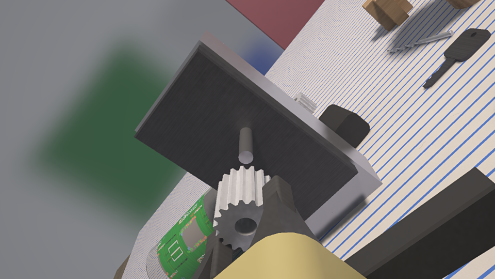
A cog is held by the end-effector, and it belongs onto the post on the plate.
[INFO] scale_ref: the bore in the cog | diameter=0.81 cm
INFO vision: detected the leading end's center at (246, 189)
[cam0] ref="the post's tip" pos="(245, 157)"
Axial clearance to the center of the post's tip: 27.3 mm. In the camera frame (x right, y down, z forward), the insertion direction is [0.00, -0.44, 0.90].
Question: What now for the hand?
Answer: It's lined up and straight, so guide it straight on.
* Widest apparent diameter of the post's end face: 15 px
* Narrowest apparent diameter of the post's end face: 13 px
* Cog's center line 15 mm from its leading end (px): (245, 212)
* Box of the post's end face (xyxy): [238, 151, 253, 163]
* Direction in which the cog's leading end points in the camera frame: [0.00, -0.44, 0.90]
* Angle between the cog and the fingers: 0.0°
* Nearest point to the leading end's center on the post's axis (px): (245, 189)
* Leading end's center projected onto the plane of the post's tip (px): (246, 157)
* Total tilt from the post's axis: 0.0°
